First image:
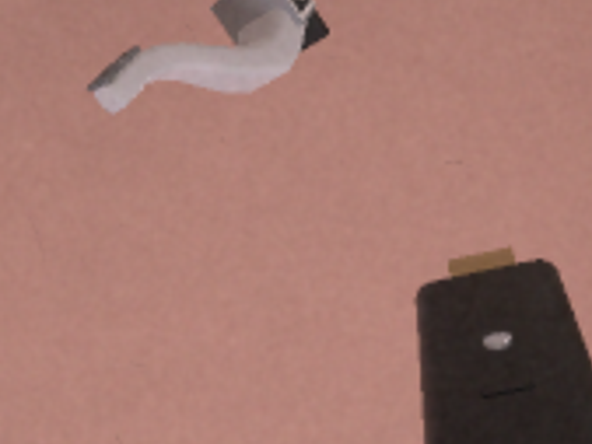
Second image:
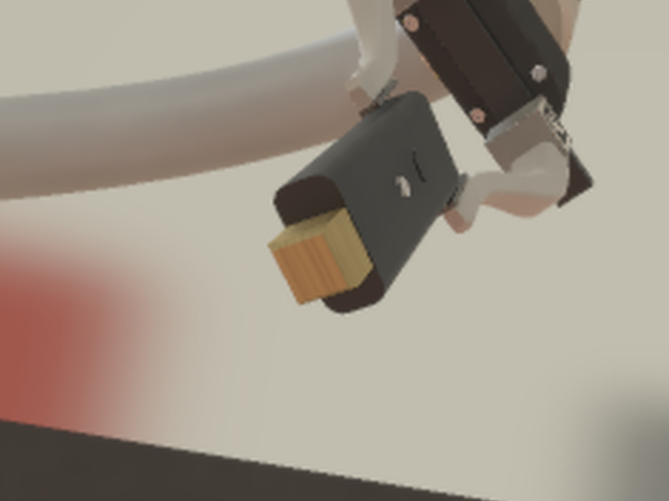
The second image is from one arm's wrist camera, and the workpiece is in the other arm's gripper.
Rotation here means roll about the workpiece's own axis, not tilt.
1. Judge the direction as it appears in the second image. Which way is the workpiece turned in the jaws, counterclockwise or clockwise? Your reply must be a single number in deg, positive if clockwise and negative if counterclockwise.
14
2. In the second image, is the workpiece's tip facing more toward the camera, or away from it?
Toward
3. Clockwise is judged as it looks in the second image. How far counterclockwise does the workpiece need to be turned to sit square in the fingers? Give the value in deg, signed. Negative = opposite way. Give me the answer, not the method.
14
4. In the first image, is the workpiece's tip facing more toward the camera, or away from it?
Away
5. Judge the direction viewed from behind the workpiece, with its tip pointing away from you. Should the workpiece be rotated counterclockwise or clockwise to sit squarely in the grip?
Clockwise
